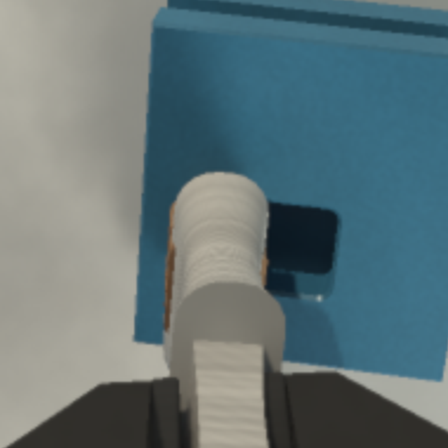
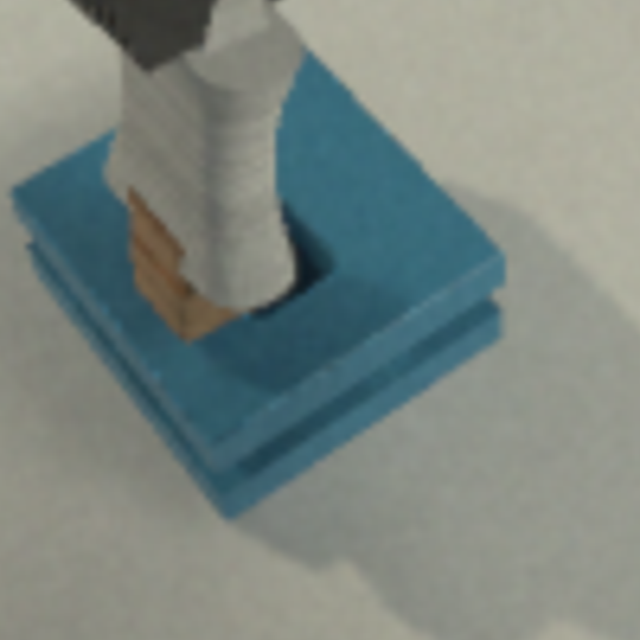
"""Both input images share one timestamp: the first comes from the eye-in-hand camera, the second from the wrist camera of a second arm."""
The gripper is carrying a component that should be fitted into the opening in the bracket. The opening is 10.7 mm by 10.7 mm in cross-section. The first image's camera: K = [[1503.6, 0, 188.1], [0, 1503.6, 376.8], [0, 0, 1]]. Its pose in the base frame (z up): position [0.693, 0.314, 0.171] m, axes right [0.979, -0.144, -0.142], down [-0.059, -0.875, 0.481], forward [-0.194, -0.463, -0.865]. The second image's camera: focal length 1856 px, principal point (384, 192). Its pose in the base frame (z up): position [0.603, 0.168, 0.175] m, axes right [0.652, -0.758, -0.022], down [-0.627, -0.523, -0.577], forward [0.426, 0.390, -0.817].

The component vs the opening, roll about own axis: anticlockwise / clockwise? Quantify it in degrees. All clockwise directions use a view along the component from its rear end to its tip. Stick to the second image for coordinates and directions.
clockwise, 0.4°

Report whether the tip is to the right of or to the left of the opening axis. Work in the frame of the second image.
left

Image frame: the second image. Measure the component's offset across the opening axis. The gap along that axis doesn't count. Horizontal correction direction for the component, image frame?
right

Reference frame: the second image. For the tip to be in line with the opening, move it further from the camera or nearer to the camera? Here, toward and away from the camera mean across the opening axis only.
further

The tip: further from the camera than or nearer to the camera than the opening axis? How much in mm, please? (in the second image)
nearer, 4 mm

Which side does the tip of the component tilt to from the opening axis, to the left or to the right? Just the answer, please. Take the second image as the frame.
left

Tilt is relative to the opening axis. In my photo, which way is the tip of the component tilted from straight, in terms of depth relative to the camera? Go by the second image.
Toward the camera

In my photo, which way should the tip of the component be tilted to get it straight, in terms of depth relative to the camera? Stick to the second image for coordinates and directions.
Away from the camera
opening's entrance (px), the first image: (286, 250)
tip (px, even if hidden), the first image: (212, 244)
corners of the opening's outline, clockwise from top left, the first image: (242, 200), (339, 211), (328, 298), (234, 287)
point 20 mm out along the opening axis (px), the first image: (268, 331)
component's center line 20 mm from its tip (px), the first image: (216, 318)
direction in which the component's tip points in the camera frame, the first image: [-0.01, -0.45, 0.89]
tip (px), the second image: (199, 292)
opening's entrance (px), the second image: (268, 257)
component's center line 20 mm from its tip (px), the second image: (197, 153)
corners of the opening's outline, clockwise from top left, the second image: (195, 249), (280, 197), (341, 265), (254, 320)
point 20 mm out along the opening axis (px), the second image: (252, 139)
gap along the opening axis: 1 mm
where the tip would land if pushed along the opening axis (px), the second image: (200, 298)
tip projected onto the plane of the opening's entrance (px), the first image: (213, 240)

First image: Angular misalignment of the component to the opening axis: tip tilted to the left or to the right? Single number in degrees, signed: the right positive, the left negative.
-7.8

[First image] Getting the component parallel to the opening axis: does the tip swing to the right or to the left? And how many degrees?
right, 7.8°
